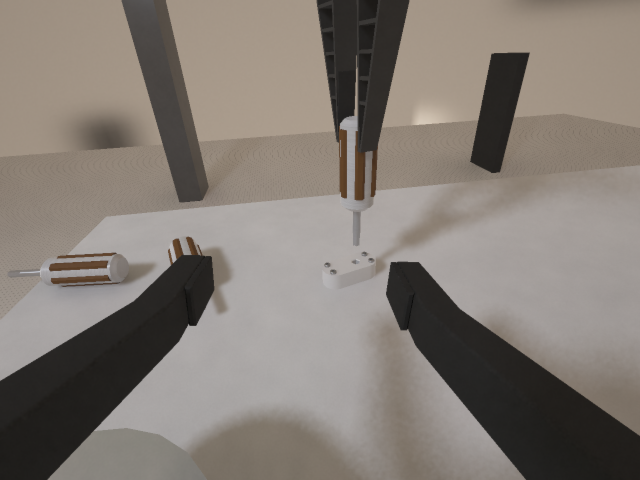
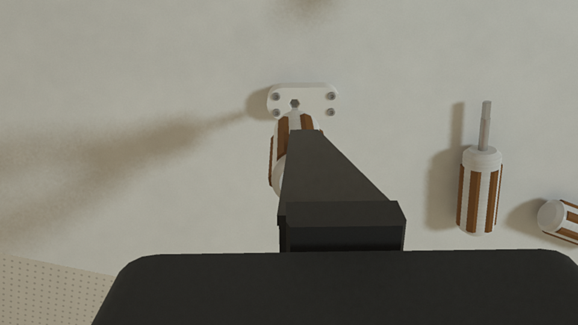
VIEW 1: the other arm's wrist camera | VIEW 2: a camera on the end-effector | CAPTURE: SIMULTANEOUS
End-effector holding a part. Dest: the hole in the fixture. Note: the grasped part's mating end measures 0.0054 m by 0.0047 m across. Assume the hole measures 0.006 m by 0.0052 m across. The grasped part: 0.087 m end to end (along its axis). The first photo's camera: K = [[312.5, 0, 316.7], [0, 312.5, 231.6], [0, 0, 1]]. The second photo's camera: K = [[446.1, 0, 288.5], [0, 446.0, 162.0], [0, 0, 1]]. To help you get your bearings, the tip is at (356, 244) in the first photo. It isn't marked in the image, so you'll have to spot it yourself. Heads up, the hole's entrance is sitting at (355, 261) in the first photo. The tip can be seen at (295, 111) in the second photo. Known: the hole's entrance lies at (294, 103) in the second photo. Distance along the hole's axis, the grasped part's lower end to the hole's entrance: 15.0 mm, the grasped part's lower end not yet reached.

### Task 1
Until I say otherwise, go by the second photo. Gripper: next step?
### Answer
It's lined up and straight, so push it straight in.
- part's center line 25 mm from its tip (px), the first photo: (356, 213)
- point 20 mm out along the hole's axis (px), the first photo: (356, 238)
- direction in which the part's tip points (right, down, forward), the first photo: [0.05, 0.87, 0.49]
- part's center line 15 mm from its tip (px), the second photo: (295, 120)
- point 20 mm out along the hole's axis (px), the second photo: (295, 114)
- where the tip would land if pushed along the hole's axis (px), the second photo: (294, 103)
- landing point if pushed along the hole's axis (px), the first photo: (355, 261)
